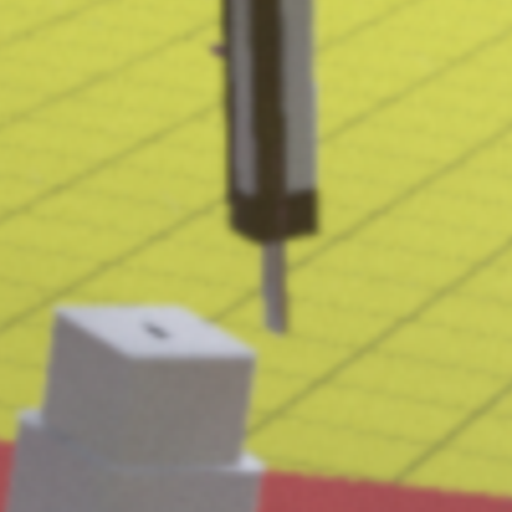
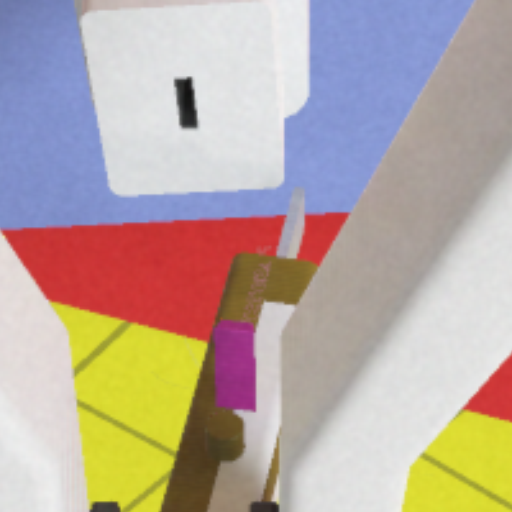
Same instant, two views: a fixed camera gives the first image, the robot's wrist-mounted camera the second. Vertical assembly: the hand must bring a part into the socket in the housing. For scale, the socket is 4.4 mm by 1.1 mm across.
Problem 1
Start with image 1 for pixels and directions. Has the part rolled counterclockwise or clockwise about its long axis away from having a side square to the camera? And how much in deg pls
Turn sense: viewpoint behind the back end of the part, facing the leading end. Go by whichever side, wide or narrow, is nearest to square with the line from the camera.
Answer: Unclear from this view: somewhere between 2 deg counterclockwise and 55 deg counterclockwise. A closer look or another angle would help.
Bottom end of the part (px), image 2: (299, 207)
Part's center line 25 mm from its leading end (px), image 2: (234, 452)
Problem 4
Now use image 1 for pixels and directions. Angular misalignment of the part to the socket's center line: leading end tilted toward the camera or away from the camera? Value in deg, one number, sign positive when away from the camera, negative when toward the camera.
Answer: 4
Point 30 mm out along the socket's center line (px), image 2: (173, 409)
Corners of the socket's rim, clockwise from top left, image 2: (175, 79), (190, 78), (197, 127), (181, 128)
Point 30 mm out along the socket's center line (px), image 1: (200, 7)
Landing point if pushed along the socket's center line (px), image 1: (272, 355)
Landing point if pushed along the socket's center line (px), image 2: (299, 186)
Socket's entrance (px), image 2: (186, 103)
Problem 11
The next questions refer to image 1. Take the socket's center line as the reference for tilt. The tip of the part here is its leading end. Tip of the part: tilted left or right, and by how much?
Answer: Right by 10°
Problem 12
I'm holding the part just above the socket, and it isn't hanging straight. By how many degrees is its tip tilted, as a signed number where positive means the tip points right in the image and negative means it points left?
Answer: 10°
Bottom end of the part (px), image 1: (276, 330)
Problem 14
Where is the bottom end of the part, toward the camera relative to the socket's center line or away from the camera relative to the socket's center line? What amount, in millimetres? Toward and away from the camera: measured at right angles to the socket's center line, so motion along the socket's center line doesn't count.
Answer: Toward, 4 mm
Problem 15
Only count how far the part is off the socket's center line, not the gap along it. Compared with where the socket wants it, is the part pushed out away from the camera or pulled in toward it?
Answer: Pulled in
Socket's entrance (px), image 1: (155, 331)
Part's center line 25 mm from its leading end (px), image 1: (268, 62)
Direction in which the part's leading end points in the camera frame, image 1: [0.09, 0.91, 0.40]
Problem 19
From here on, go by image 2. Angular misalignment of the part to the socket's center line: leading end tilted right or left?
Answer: Right
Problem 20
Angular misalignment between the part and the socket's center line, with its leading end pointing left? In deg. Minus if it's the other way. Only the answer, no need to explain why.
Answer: -11
